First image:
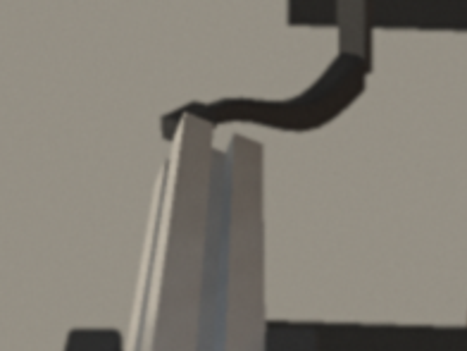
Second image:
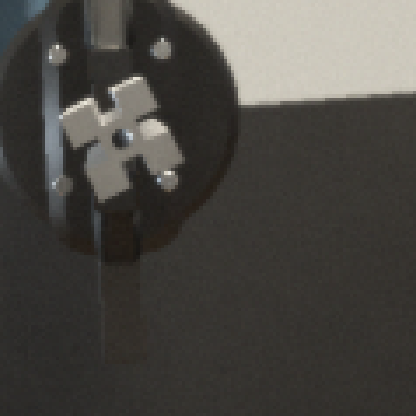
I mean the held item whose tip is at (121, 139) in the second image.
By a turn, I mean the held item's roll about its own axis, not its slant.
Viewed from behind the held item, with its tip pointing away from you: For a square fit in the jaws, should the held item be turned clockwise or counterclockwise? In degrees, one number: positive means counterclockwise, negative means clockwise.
23
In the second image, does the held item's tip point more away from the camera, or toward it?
toward
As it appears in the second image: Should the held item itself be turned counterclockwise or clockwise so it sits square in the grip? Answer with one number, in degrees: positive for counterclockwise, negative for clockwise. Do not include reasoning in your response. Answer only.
-23
